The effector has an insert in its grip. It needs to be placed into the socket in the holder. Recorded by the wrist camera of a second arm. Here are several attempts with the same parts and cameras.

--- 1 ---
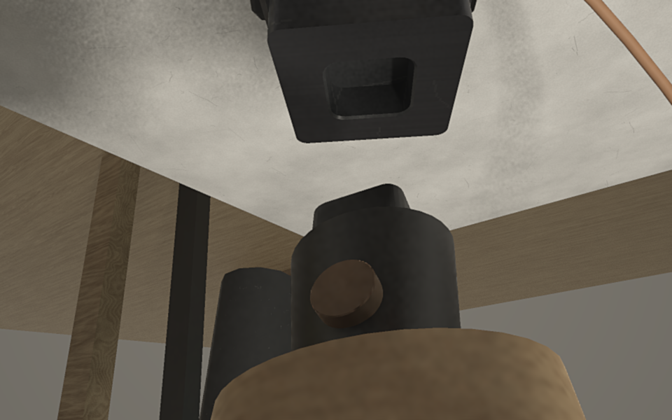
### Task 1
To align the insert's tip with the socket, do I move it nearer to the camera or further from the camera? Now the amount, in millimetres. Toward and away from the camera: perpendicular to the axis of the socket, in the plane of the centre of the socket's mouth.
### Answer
nearer, 1 mm
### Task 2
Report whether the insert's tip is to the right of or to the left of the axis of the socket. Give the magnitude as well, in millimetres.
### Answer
left, 1 mm
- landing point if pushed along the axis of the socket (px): x=362, y=98
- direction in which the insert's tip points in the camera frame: [0.03, -0.64, 0.77]

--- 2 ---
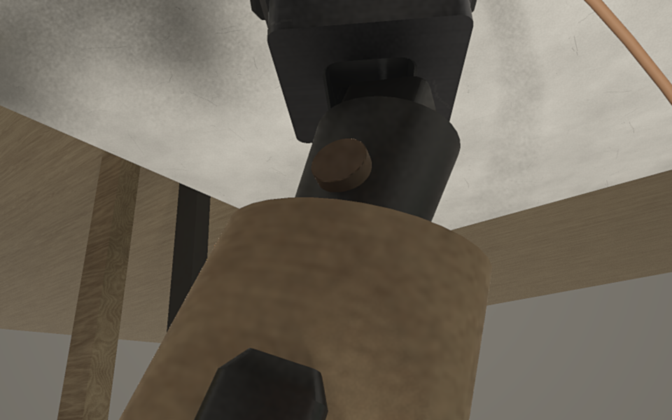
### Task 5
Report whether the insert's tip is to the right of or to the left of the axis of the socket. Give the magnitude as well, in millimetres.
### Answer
right, 3 mm
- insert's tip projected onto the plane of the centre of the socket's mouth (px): x=394, y=89
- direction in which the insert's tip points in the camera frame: [0.32, -0.79, 0.52]

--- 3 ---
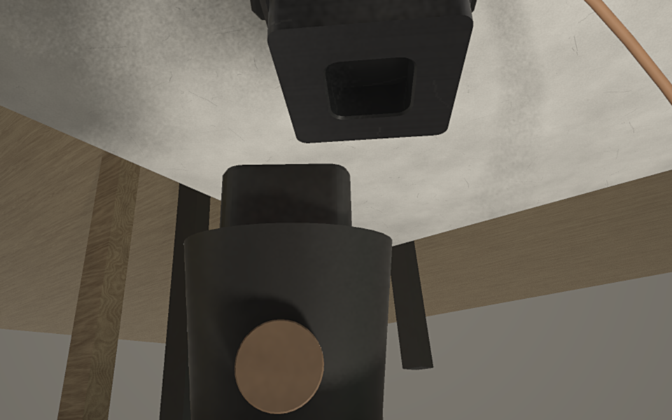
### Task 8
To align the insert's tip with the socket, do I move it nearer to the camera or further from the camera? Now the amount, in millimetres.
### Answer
further, 12 mm
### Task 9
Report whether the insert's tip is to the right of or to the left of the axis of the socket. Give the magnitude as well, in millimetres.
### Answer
left, 9 mm
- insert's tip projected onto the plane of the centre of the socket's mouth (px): x=294, y=28
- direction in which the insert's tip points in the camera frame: [-0.02, -0.95, 0.30]

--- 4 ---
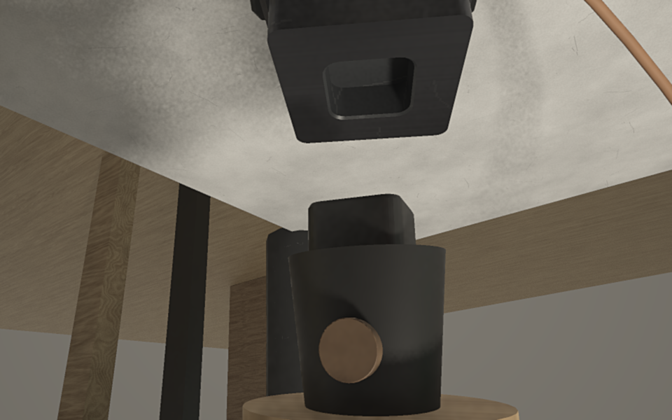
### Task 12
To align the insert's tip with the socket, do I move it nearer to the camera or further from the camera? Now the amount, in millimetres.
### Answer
0 mm
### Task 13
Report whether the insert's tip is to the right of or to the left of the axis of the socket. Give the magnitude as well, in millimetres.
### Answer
left, 2 mm
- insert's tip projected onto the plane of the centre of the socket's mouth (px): x=357, y=92
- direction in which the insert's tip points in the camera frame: [-0.03, -0.97, 0.24]

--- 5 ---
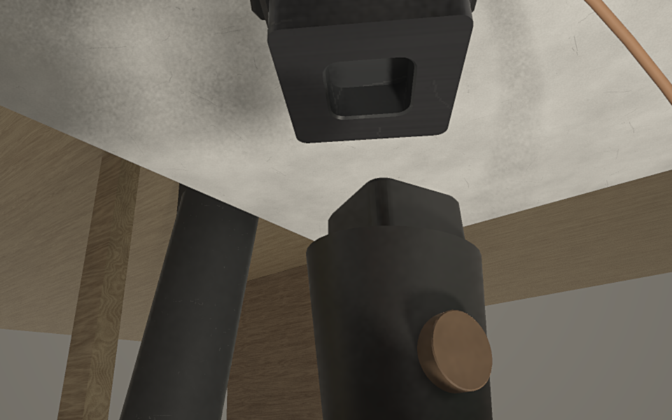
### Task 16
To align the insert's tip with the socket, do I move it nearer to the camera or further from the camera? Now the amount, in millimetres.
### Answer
further, 5 mm
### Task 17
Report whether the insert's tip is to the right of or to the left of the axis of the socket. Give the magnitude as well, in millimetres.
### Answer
right, 2 mm
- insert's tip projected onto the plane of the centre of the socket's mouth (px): x=380, y=63
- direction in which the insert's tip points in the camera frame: [-0.02, -0.88, 0.48]

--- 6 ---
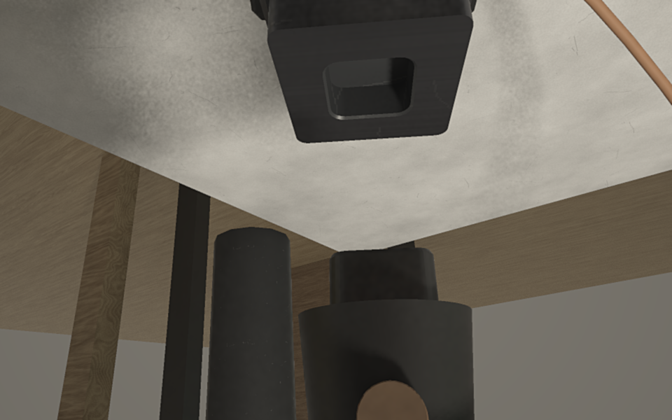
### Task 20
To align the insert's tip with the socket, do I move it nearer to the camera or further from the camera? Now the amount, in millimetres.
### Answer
0 mm
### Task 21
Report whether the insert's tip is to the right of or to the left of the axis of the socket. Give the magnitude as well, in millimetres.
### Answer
0 mm
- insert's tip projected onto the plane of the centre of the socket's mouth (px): x=370, y=91
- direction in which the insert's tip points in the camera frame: [-0.02, -0.91, 0.41]

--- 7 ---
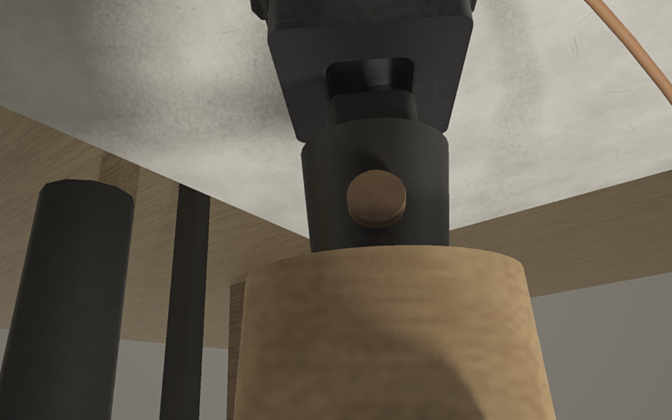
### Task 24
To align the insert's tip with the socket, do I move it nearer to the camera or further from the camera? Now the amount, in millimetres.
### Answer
0 mm
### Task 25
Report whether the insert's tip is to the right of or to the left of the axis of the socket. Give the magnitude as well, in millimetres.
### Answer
0 mm
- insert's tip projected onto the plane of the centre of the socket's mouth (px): x=370, y=92
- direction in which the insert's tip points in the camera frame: [-0.01, -0.89, 0.46]

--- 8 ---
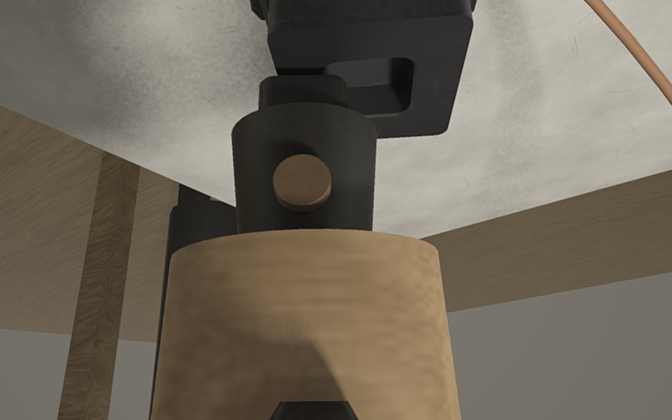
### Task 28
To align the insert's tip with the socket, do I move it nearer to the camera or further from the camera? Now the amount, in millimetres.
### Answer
0 mm
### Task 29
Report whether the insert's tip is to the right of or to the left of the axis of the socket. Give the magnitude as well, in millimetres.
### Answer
left, 9 mm
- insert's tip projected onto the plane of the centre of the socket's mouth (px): x=304, y=91
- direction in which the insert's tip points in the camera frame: [-0.04, -0.91, 0.41]
